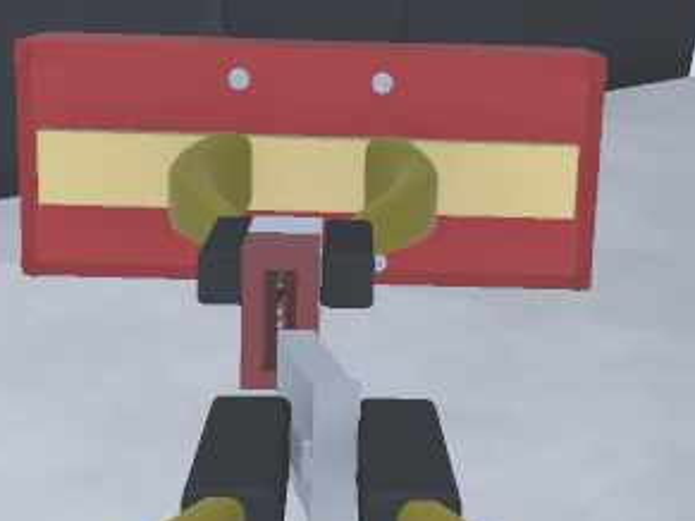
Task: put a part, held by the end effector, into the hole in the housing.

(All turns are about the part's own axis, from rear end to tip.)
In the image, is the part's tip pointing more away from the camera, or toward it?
Away
